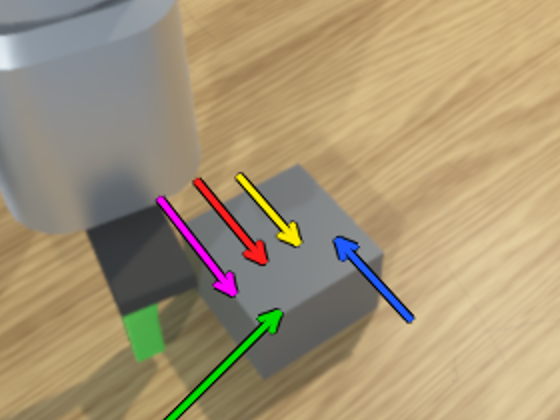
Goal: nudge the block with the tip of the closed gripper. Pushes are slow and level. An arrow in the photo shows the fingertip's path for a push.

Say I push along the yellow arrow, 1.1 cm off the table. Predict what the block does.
It slides, and turns clockwise by about 25° (seen from above).
